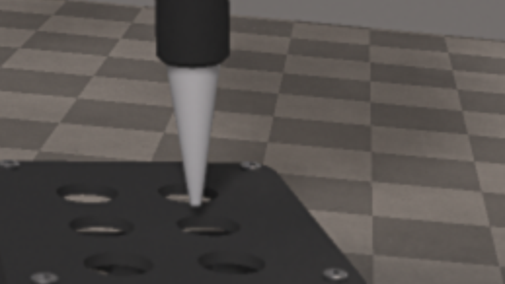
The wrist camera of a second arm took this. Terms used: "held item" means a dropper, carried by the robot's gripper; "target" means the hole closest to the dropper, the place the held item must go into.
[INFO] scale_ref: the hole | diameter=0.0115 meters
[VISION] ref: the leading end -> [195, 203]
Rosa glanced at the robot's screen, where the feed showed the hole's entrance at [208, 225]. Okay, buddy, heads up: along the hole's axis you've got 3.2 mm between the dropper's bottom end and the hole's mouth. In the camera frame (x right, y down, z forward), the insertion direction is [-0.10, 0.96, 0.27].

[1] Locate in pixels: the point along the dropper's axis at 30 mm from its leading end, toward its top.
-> [192, 43]
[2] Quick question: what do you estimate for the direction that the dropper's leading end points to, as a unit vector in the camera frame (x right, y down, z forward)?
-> [-0.02, 0.94, 0.34]
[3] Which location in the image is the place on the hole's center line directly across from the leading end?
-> [209, 208]
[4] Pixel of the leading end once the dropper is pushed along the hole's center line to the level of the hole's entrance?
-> [194, 220]
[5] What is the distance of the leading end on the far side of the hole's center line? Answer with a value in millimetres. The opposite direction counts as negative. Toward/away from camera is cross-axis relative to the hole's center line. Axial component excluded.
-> +2
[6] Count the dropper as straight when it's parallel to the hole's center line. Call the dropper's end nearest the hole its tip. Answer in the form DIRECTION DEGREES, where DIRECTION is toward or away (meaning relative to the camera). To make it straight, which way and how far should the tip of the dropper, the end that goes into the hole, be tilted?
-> toward 3.6
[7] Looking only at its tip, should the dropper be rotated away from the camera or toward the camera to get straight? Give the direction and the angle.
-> Toward the camera, 3.6°
